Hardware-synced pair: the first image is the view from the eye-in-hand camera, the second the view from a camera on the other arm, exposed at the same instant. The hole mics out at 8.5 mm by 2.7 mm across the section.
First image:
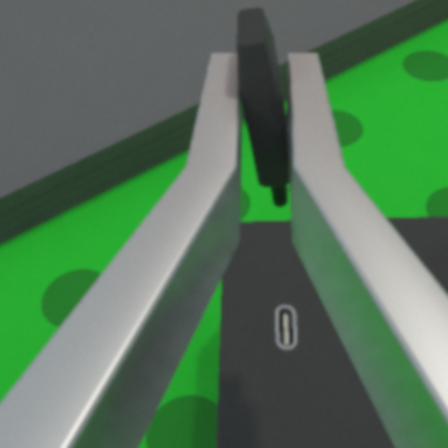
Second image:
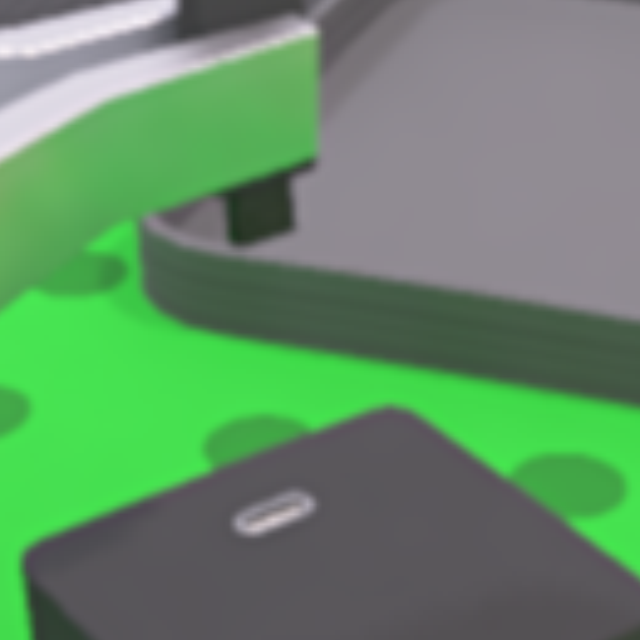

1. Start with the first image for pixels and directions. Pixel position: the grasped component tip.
[280, 189]
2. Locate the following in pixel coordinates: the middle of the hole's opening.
[286, 326]
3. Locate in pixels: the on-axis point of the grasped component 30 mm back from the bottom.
[254, 45]
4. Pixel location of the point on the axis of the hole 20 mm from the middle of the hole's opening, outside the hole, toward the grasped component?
[283, 256]
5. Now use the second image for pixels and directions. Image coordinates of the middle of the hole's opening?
[274, 513]
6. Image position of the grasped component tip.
[262, 238]
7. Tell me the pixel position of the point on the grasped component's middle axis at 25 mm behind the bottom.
[241, 18]
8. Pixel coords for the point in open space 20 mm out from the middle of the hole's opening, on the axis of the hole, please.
[267, 367]
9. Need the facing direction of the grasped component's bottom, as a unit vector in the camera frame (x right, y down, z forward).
[0.07, 0.78, 0.63]
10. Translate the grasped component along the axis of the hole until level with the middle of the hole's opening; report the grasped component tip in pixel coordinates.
[274, 513]
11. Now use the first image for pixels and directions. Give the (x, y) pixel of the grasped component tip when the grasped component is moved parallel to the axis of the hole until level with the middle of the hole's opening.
[286, 326]
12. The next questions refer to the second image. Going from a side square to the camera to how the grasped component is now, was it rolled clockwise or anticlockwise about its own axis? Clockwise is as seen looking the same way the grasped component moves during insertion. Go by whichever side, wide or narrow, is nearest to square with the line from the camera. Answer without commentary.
Anticlockwise
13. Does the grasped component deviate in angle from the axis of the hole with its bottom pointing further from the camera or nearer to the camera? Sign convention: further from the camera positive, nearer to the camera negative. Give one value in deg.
-5
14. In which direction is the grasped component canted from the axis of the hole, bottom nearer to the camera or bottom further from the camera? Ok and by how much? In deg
Nearer, 5°
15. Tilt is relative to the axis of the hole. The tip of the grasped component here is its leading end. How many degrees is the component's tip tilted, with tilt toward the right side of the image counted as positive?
3°
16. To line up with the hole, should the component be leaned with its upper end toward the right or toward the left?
Its upper end should be leaned toward the right.
